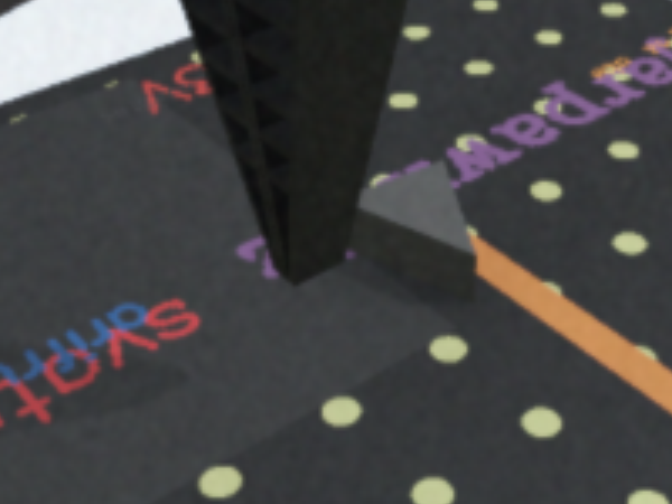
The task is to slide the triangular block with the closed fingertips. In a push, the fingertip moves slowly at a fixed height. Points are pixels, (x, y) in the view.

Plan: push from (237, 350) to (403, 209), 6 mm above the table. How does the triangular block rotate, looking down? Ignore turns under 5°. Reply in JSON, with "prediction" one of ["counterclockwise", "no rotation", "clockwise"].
{"prediction": "clockwise"}
